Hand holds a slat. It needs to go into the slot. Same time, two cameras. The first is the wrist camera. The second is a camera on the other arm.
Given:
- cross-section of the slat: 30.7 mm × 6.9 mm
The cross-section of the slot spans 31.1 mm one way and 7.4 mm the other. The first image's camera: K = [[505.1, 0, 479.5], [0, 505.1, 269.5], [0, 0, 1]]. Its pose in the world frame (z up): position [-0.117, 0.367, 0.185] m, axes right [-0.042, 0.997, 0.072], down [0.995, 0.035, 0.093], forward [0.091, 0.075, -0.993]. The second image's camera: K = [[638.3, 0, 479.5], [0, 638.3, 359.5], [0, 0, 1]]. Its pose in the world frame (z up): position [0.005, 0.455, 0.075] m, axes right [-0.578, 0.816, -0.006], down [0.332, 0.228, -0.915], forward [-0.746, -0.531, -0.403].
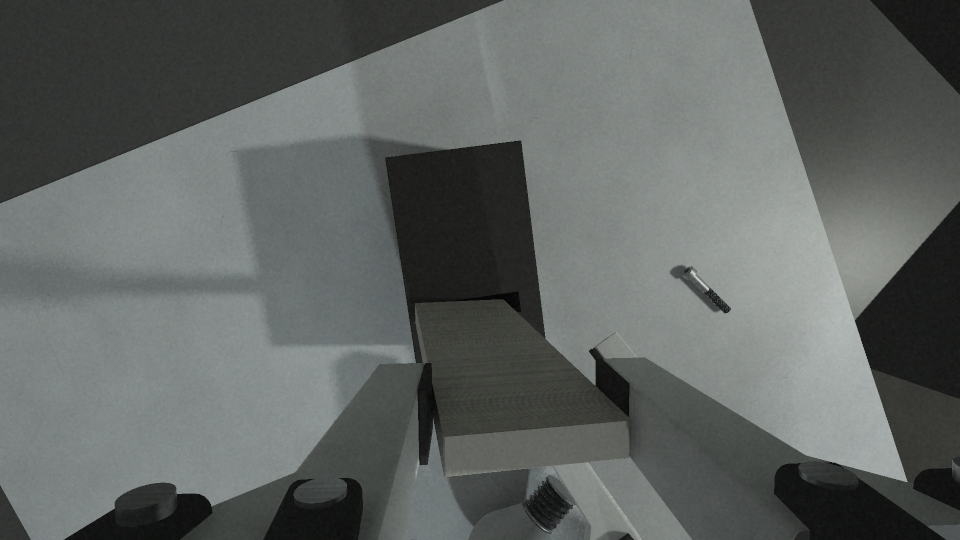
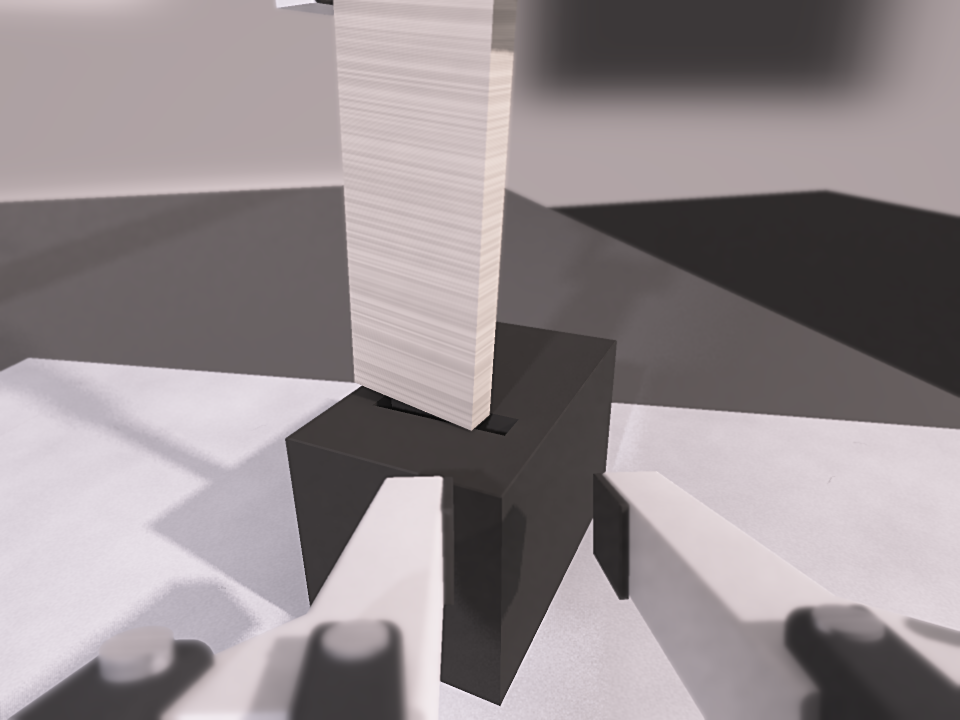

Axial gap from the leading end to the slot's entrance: 2 mm
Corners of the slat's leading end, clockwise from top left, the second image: (354, 383), (375, 370), (489, 415), (471, 431)
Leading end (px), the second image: (420, 398)
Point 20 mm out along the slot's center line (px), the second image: (441, 323)

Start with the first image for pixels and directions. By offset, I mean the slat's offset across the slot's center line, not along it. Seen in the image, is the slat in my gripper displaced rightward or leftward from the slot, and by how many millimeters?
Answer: Leftward, 6 mm

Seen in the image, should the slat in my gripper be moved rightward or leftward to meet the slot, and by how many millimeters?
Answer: Rightward, 6 mm

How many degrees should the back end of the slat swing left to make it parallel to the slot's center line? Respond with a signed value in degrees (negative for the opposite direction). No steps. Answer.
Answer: 6

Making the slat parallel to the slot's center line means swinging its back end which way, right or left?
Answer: Left

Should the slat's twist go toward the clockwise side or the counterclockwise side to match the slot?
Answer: counterclockwise

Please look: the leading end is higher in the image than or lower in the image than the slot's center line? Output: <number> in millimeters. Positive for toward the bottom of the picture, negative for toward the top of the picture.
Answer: 1
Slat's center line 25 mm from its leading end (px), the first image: (470, 329)
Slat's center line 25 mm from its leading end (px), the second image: (420, 291)
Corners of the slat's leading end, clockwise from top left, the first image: (414, 302), (503, 299), (503, 318), (415, 322)
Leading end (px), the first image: (459, 310)
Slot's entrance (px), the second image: (443, 412)
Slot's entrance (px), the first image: (476, 307)
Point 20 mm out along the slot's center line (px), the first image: (480, 318)
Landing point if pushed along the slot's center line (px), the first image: (459, 309)

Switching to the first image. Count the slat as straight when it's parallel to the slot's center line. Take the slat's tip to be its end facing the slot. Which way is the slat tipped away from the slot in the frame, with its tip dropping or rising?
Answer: rising

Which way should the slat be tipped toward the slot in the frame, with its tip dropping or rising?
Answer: dropping
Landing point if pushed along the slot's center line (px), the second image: (420, 406)
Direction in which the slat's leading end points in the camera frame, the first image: [-0.17, -0.15, 0.97]
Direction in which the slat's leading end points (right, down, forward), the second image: [-0.05, 0.87, 0.49]

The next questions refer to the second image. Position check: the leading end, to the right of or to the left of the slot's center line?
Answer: Left

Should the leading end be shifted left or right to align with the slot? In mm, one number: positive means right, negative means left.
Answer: 5

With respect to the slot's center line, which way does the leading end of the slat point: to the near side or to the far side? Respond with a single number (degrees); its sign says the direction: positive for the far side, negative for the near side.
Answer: 6

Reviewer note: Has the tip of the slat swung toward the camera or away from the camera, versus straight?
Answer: The tip has swung 6° away from the camera.
